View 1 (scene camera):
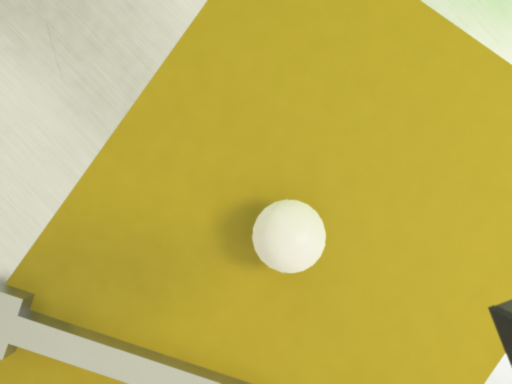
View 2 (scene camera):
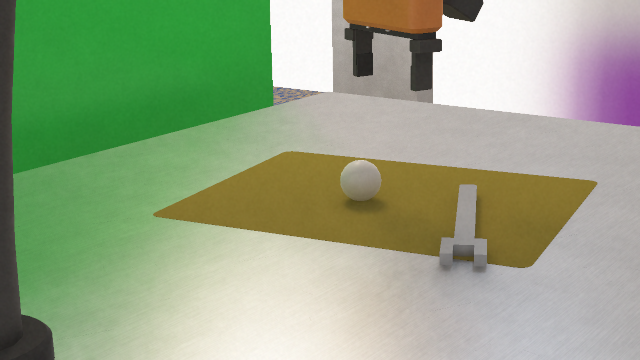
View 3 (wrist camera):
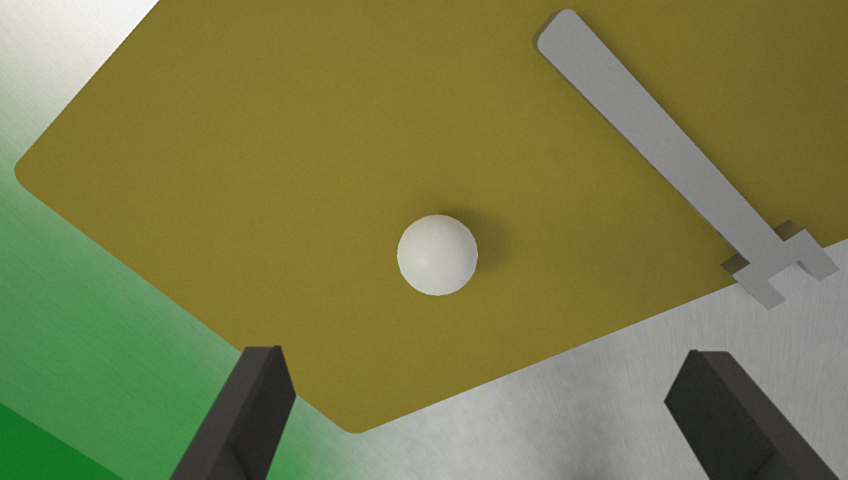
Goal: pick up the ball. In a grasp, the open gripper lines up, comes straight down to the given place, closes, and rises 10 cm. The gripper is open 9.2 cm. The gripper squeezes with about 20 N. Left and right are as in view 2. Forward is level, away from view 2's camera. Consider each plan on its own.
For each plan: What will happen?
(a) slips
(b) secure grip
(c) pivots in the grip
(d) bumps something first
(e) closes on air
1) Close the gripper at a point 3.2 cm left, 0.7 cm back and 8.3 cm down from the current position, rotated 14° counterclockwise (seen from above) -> a
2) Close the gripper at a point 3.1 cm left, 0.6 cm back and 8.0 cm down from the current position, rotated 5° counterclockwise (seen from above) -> a
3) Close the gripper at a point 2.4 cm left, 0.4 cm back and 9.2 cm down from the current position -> b
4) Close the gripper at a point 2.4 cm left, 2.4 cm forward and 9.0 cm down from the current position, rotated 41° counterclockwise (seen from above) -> e
